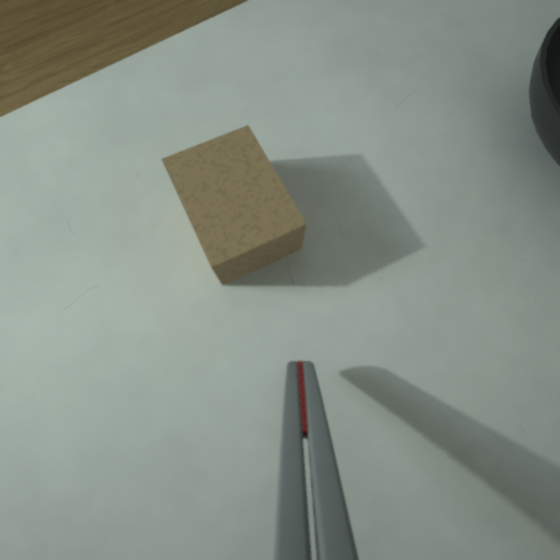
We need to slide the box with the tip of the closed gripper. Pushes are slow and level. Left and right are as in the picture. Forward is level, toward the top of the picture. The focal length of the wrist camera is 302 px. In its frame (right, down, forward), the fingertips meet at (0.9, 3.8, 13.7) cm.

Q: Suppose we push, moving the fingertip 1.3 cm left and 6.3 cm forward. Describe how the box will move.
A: It slides, and turns counterclockwise by about 5° (seen from above).

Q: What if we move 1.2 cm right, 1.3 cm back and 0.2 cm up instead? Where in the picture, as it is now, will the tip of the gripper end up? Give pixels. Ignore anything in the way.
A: (328, 396)

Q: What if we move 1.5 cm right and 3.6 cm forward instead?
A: (329, 288)

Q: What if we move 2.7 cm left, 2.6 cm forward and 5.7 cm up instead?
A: (219, 266)

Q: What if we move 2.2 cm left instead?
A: (250, 364)

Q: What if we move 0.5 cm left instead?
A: (288, 364)

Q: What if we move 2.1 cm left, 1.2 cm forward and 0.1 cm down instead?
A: (253, 338)
